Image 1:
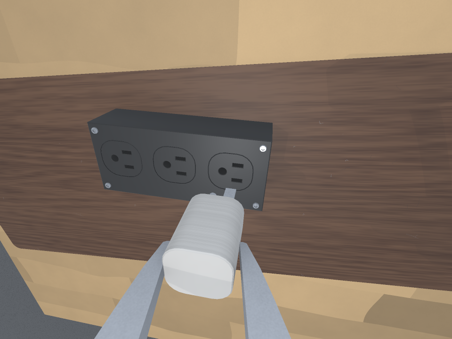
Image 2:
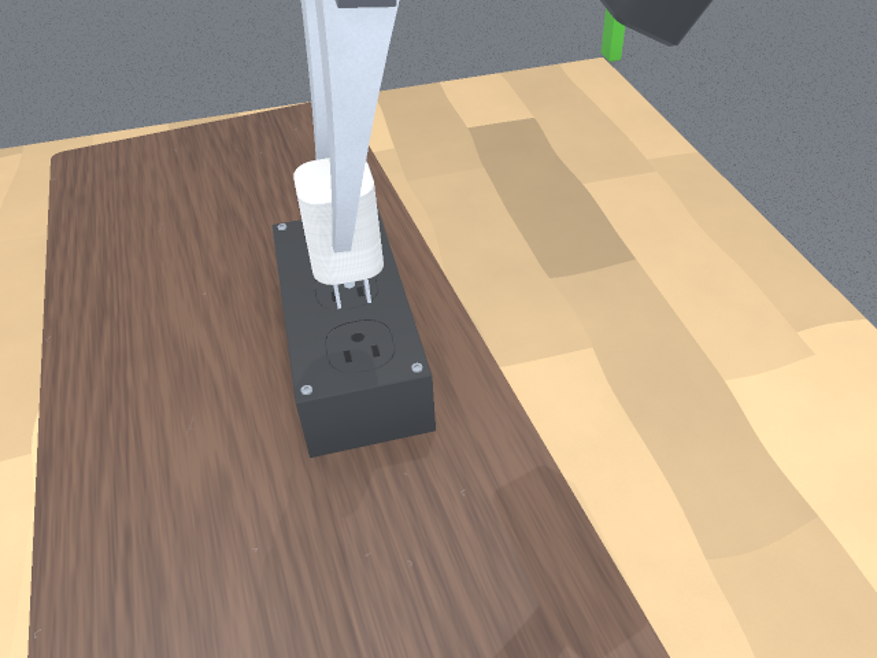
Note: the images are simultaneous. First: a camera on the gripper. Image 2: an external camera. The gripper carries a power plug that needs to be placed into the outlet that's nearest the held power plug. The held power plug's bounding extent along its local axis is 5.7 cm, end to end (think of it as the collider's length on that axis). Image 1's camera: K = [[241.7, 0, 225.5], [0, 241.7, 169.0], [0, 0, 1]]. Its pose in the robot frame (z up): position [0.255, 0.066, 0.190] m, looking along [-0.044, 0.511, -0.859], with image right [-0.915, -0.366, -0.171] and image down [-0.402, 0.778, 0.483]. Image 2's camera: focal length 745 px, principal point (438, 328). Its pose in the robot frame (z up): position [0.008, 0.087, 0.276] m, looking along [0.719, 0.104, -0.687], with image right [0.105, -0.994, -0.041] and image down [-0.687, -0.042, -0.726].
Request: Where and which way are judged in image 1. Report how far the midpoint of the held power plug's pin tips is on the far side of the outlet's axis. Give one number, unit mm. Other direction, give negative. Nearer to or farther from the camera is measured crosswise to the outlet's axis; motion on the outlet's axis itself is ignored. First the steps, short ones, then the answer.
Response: Image 1: tip at (222, 196), outlet at (230, 172)
Image 2: tip at (351, 294), outlet at (359, 345)
Let g be the gap along the axis, d the offset away from image 1's camera, and s the offset to the right in image 1
s ≈ -0.2 mm
In image 1 it looks 15.8 mm out along the axis: 0.52 g + 0.86 d = 15.8
In image 2 it looks 22.2 mm out along the axis: 0.72 g + 0.12 d - 0.68 s = 22.2
Solving: g = 30.7 mm, d = -0.2 mm
Answer: -0.2
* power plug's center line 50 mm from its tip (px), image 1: (201, 261)
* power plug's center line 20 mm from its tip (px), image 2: (345, 256)
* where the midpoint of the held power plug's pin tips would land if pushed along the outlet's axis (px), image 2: (360, 345)
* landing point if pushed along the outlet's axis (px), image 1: (230, 172)
